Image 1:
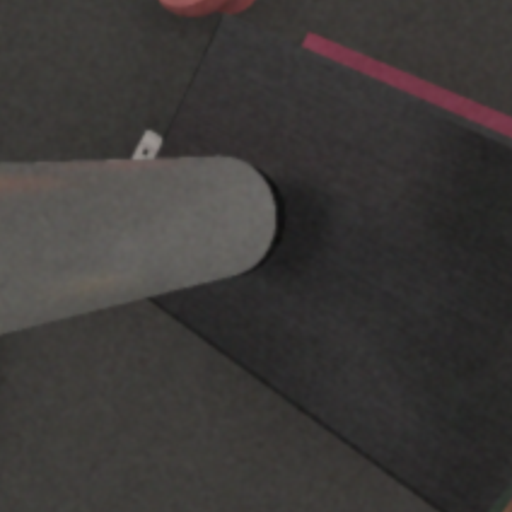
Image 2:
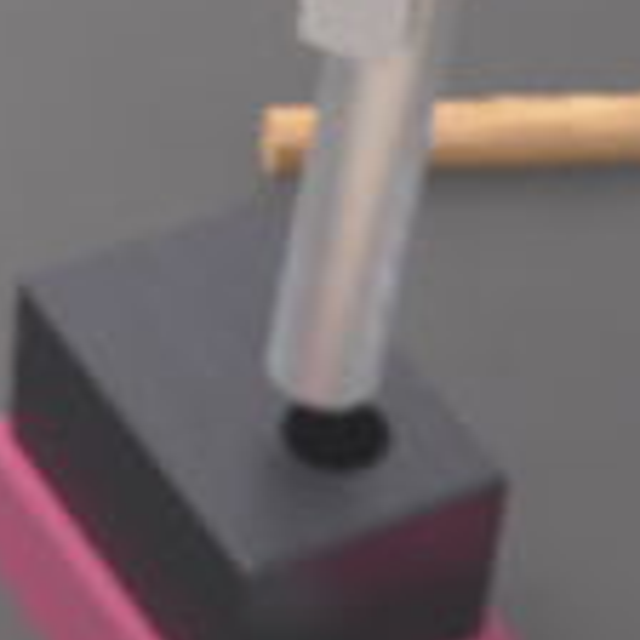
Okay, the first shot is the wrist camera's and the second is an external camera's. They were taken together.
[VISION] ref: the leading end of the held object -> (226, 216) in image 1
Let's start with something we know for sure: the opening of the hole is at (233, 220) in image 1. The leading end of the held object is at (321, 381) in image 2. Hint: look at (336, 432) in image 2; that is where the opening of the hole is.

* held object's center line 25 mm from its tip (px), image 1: (140, 228)
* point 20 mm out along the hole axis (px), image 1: (171, 210)
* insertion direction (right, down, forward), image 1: [0.64, 0.01, 0.77]
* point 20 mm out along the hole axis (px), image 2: (347, 348)
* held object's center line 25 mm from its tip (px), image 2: (344, 263)
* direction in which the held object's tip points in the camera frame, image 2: [-0.13, 0.86, 0.49]
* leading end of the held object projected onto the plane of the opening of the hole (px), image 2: (316, 422)
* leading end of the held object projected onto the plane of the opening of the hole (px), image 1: (254, 220)
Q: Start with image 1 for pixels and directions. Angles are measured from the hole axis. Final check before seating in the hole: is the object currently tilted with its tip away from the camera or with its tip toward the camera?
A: It is tilted with its tip 2° away from the camera.
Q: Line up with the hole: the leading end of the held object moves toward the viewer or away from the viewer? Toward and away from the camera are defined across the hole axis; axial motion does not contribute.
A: away
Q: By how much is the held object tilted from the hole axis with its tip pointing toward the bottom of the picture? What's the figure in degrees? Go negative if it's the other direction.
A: -8
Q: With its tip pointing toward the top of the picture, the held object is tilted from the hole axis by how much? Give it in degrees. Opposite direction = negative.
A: 8
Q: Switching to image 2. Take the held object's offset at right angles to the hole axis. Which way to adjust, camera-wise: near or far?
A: Near.
